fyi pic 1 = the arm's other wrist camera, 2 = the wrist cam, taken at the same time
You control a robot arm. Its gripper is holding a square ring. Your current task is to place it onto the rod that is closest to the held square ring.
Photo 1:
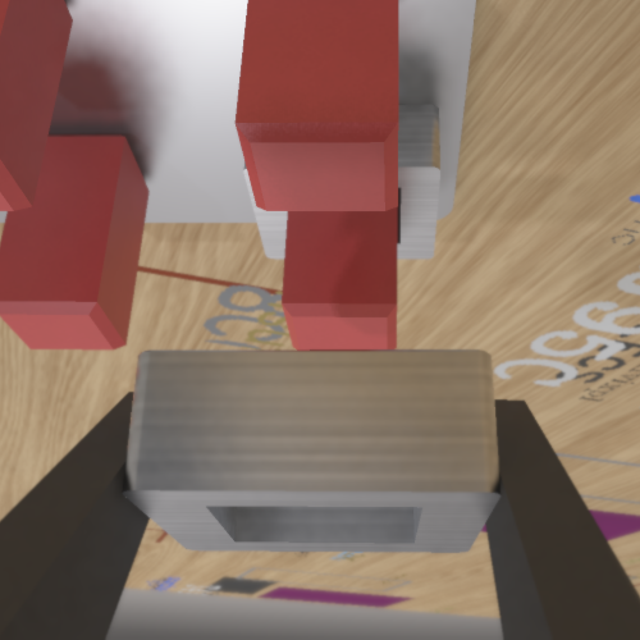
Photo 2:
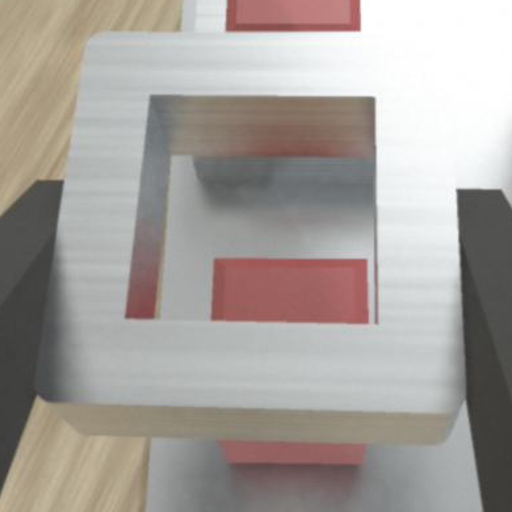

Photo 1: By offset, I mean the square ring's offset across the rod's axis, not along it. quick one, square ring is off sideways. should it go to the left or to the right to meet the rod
to the left
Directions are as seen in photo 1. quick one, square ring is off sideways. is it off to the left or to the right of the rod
to the right
